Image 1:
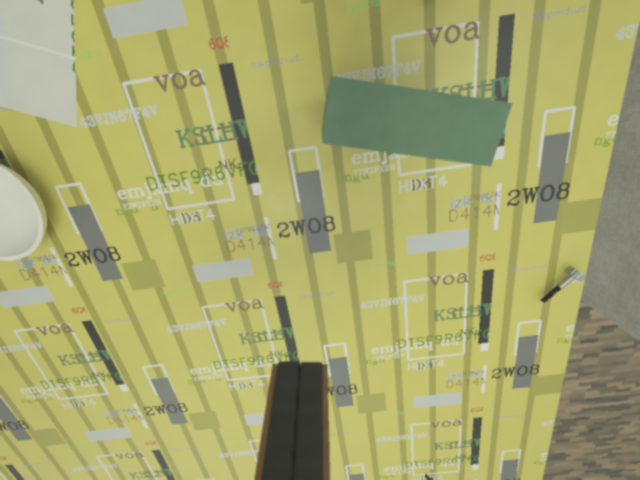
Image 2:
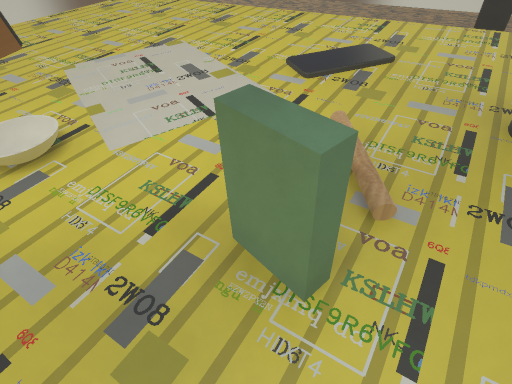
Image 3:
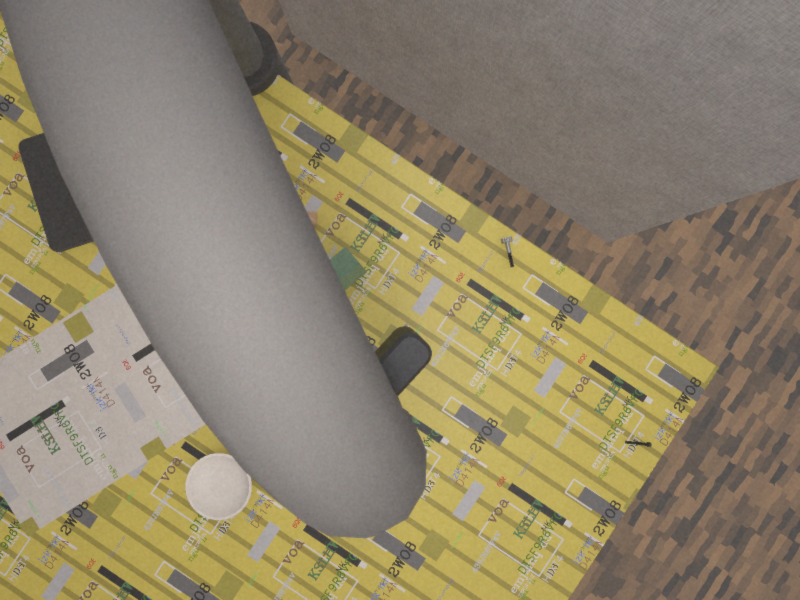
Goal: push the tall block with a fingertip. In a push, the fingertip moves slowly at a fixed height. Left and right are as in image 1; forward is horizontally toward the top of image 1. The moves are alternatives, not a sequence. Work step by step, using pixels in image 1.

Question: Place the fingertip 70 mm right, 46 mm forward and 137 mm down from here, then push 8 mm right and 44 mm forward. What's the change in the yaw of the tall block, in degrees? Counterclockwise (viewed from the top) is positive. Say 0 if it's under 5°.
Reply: Center of mass: [386, 122]
Path: [405, 183] to [424, 118]
Looking along the push, its line passes 33 mm right of the center of mass.
Pushing on the right turns it counterclockwise.
Answer: 20

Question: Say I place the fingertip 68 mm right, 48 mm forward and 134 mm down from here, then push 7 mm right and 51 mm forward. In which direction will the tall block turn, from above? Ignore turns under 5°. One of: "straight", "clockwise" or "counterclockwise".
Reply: Center of mass: [386, 122]
Path: [403, 180] to [422, 102]
Looking along the push, its line passes 29 mm right of the center of mass.
Pushing on the right turns it counterclockwise.
Answer: counterclockwise
